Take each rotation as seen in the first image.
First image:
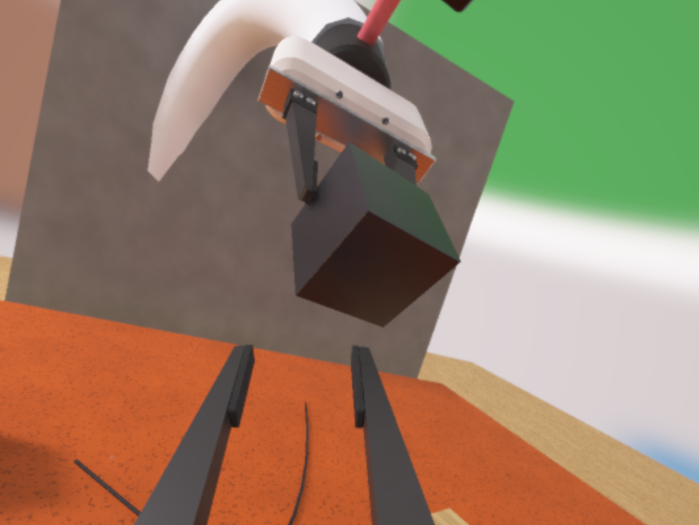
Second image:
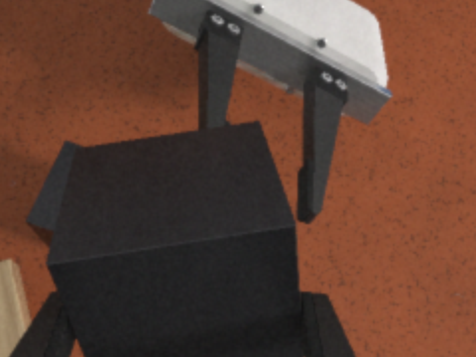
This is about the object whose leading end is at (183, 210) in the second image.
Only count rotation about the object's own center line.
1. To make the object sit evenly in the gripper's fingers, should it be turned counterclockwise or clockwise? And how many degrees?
8° counterclockwise
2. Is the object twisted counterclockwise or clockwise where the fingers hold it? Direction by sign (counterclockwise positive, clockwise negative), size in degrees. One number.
-8
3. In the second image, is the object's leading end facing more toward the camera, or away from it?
Away
